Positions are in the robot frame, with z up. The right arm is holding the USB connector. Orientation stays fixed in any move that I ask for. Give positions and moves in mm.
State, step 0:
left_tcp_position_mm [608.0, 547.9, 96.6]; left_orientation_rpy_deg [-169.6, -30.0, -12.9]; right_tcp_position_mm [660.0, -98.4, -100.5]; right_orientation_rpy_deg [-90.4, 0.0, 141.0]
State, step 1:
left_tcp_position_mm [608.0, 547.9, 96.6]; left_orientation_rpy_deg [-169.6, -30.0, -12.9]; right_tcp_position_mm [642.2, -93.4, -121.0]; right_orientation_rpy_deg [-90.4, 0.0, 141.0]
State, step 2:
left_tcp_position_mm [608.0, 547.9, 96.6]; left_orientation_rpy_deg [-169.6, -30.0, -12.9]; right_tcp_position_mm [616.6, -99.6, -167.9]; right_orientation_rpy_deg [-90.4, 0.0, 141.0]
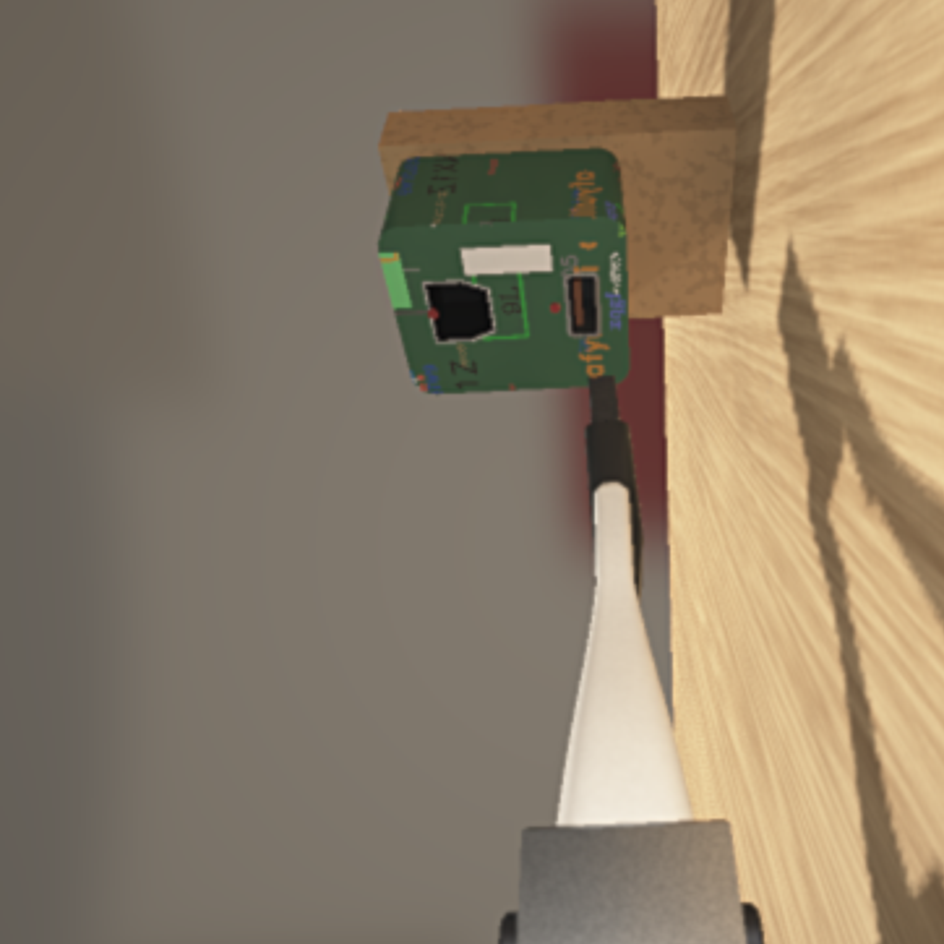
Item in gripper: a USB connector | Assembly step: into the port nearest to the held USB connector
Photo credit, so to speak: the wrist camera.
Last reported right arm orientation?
[-90.4, 0.0, 141.0]
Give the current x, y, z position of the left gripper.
[608.0, 547.9, 96.6]
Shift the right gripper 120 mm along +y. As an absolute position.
[616.6, 20.4, -167.9]
